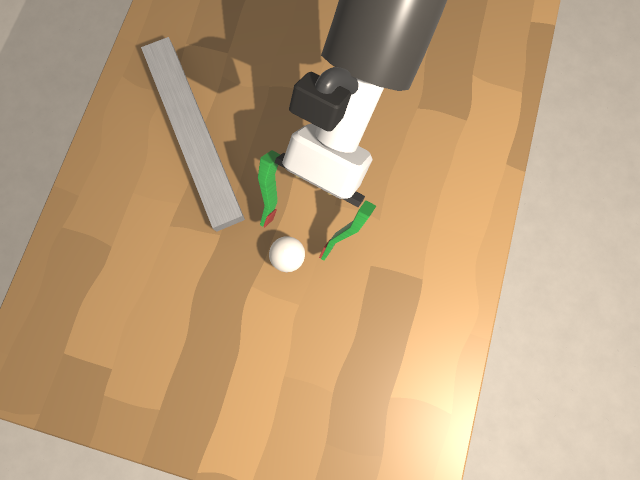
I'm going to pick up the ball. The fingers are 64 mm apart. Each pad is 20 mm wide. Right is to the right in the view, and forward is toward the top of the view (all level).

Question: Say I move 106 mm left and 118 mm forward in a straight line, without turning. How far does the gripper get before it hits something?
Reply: About 51 mm
